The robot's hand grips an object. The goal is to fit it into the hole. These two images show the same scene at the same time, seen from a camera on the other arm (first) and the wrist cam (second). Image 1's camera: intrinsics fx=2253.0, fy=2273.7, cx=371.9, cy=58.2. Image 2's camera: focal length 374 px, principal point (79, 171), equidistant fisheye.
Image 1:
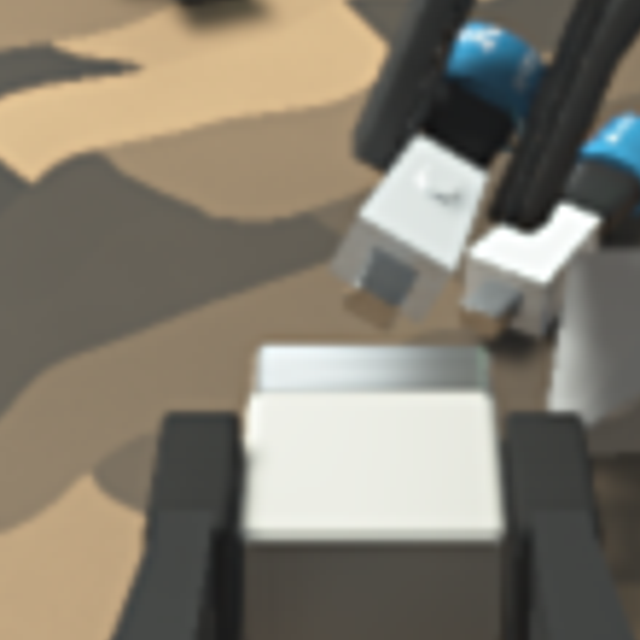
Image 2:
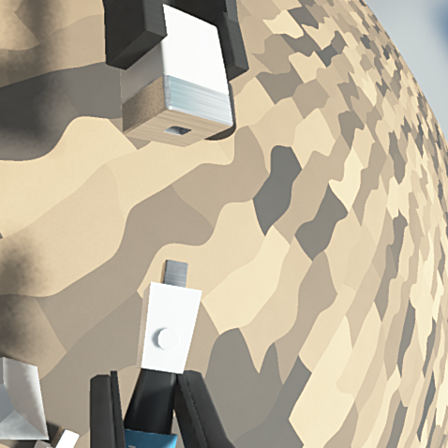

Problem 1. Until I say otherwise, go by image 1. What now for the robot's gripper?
Tilt the object's rear end 18.3° left and 9.8° to the far side, pivoting on its leading end. Roll it 25.9° clockwise, as seen from its rear end. Shift the object 3.0 mm to the near side. Then slide it straight in.
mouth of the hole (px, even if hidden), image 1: (372, 439)
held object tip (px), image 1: (369, 308)
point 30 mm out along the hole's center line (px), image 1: (372, 253)
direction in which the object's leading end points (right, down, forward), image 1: [-0.31, 0.50, -0.81]
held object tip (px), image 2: (175, 263)
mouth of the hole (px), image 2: (177, 130)
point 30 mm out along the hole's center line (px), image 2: (185, 286)
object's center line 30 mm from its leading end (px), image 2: (148, 422)
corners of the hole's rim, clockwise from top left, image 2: (162, 131), (173, 125), (192, 130), (181, 135)
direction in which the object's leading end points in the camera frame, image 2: [0.22, -0.83, 0.51]
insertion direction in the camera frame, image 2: [0.01, -0.97, 0.26]
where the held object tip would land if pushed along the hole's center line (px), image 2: (169, 135)
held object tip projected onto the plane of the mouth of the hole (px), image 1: (369, 474)
